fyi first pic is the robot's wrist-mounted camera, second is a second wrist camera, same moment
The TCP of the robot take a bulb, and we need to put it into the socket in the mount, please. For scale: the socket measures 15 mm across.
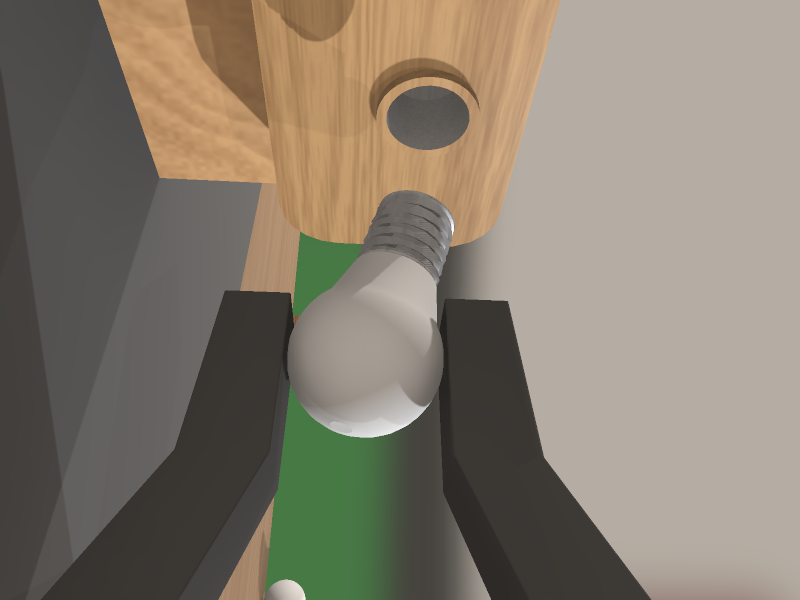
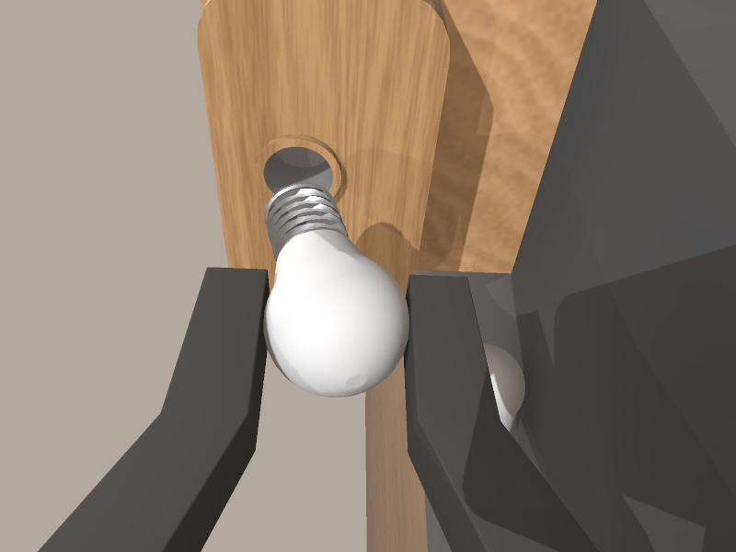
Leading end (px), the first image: [417, 217]
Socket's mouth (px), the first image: [428, 119]
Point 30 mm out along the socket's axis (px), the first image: [431, 252]
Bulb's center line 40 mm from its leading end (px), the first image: [341, 425]
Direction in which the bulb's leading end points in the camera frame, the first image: [0.27, -0.80, 0.54]
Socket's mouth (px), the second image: [298, 176]
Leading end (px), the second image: [299, 210]
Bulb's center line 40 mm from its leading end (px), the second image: [355, 379]
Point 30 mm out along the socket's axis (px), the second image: [286, 273]
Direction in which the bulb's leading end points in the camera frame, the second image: [-0.29, -0.70, 0.65]
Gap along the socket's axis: 18.4 mm
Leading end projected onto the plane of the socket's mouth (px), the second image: [305, 155]
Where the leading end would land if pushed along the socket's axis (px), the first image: [416, 141]
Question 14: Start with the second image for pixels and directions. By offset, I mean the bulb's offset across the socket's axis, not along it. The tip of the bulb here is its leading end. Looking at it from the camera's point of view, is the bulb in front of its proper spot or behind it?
front
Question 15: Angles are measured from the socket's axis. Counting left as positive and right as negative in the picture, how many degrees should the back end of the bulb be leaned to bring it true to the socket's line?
16°
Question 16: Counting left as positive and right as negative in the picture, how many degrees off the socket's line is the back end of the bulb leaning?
-16°
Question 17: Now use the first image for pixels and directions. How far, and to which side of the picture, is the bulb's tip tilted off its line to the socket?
16° to the right
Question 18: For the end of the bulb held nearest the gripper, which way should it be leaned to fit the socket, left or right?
right
